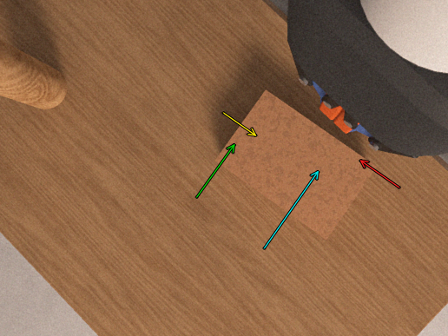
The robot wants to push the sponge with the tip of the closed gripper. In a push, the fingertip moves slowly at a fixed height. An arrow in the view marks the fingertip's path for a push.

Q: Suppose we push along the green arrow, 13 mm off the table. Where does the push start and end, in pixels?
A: From [196, 197] to [234, 144]

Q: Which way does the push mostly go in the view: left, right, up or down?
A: up

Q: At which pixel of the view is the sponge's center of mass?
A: [294, 164]

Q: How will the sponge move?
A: It slides, and turns clockwise by about 20° (seen from above).
